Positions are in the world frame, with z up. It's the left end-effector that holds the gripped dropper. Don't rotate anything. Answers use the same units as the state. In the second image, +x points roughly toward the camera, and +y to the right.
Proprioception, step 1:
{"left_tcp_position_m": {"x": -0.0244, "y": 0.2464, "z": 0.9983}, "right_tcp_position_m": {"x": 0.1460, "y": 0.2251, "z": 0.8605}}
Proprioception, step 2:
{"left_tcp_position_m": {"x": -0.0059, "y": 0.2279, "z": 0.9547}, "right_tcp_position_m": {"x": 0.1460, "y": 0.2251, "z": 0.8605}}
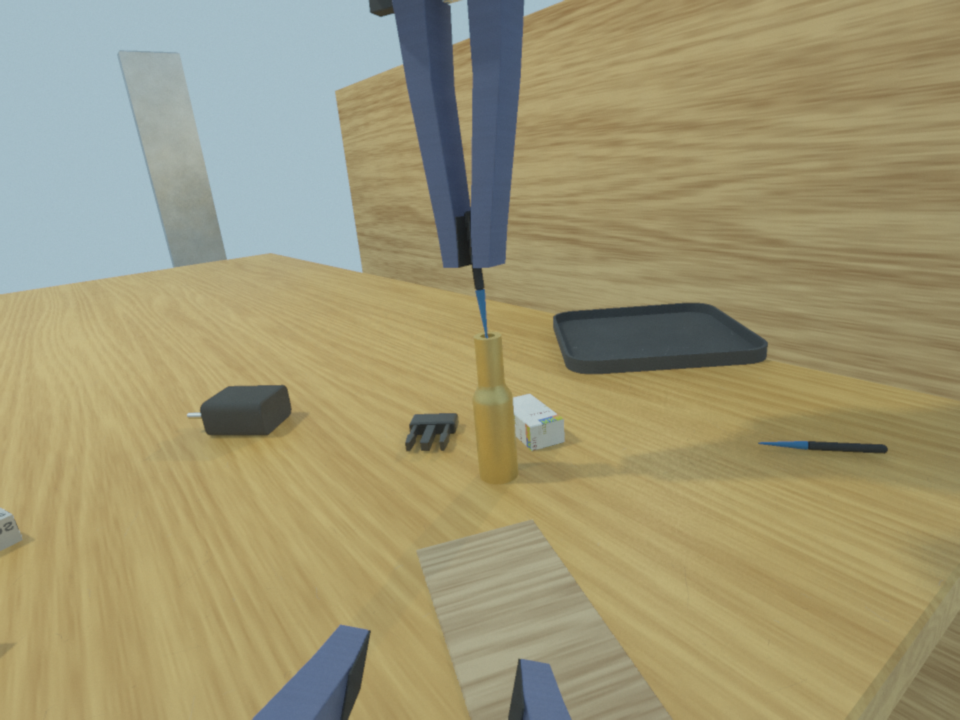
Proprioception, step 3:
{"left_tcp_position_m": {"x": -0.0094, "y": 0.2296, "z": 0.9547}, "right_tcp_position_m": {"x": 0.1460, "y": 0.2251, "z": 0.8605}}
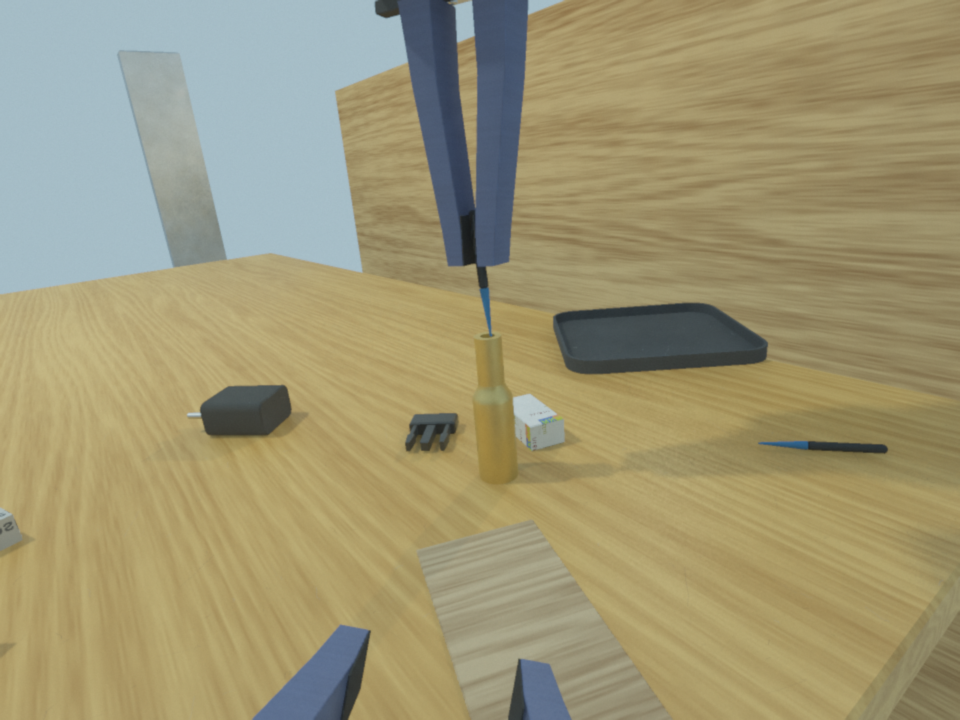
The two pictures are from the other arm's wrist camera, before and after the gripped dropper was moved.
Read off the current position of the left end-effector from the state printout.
{"x": -0.0094, "y": 0.2296, "z": 0.9547}
